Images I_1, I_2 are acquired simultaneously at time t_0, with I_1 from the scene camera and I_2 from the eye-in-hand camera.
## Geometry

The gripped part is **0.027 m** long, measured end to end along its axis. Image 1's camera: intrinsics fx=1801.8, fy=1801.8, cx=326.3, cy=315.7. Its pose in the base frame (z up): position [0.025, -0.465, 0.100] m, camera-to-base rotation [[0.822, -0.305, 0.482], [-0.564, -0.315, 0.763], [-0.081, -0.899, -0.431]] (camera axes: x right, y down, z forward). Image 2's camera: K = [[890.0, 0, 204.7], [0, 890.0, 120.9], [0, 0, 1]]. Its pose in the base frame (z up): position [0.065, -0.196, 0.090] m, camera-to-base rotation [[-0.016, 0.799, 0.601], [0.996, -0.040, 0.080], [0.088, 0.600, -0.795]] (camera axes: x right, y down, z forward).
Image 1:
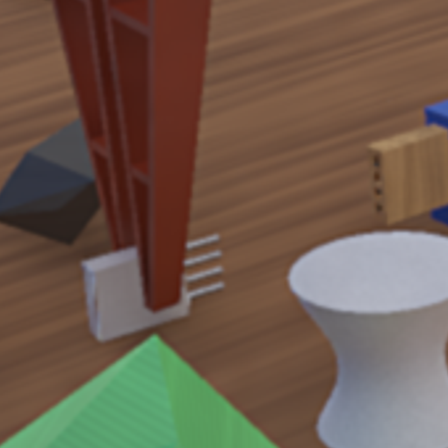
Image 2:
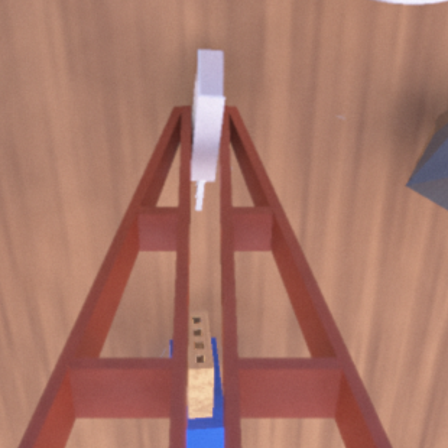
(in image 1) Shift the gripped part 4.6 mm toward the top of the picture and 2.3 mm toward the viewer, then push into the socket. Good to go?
No. Swing the gripped part's rear end 3.4° toward the viewer, pivoting on its leading end. Roll it 5.0° anticlockwise, as seen from its rear end. Then make that move, and slide it straight in.
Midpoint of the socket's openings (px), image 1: [377, 185]
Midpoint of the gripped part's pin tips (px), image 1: [221, 262]
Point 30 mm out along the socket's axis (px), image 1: [252, 227]
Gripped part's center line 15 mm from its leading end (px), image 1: [151, 284]
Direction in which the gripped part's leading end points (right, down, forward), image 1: [0.86, -0.28, 0.43]
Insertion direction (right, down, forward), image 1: [0.82, -0.30, 0.48]
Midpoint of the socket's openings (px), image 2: [198, 338]
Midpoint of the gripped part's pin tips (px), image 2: [198, 190]
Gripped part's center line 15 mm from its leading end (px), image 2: [205, 128]
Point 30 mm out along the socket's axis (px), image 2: [200, 238]
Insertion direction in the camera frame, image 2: [-0.02, 0.80, 0.60]
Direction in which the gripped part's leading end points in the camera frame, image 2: [-0.08, 0.80, 0.60]
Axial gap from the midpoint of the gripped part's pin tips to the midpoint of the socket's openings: 37.9 mm
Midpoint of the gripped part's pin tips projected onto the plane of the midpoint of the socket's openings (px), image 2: [196, 320]
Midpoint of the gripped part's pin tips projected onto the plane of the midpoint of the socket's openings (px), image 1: [379, 208]
